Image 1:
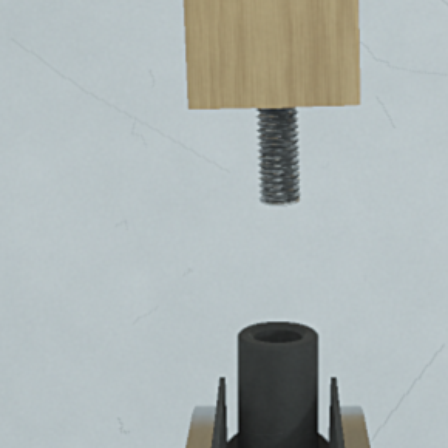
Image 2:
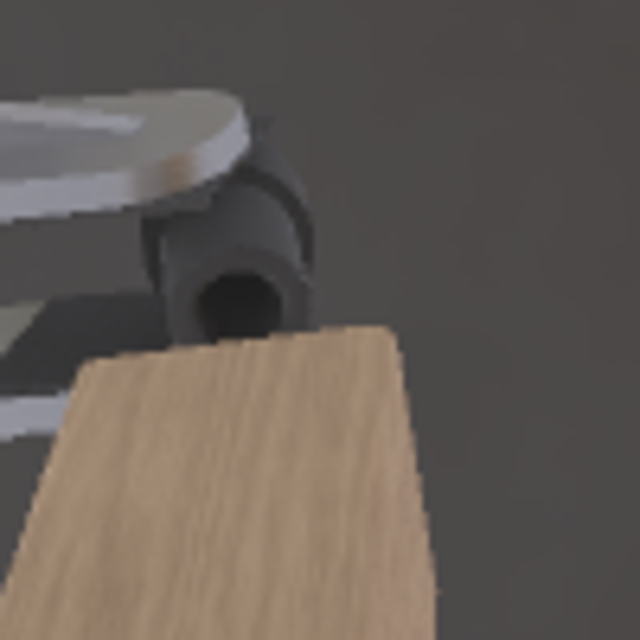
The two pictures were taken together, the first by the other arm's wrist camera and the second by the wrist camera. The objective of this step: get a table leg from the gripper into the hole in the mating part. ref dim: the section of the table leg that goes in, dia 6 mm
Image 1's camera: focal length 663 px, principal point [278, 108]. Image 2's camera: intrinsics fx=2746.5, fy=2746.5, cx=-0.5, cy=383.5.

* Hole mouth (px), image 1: [278, 332]
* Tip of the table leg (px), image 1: [280, 201]
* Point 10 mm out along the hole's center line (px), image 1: [278, 259]
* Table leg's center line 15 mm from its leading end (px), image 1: [276, 94]
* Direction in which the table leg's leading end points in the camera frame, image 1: [0.03, 0.99, 0.13]
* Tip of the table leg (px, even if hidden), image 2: [273, 404]
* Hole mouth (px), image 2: [239, 314]
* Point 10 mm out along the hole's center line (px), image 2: [247, 363]
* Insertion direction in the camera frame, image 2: [0.02, -0.39, 0.92]
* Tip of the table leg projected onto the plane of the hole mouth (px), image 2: [257, 314]
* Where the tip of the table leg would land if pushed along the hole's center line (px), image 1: [280, 329]
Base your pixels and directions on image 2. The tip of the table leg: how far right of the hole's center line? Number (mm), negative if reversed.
1.3
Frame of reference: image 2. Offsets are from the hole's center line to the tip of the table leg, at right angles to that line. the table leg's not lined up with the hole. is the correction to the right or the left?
to the left
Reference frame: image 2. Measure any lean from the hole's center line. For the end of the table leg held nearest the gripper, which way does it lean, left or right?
left
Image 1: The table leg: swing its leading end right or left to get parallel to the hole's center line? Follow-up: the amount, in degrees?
2 degrees left
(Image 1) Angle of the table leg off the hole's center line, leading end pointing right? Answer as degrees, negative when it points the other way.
2
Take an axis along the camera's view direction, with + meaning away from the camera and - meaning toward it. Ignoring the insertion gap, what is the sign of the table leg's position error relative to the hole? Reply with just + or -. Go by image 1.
+
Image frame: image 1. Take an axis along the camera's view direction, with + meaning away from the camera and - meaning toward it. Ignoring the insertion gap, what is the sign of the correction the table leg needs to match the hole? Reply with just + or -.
-
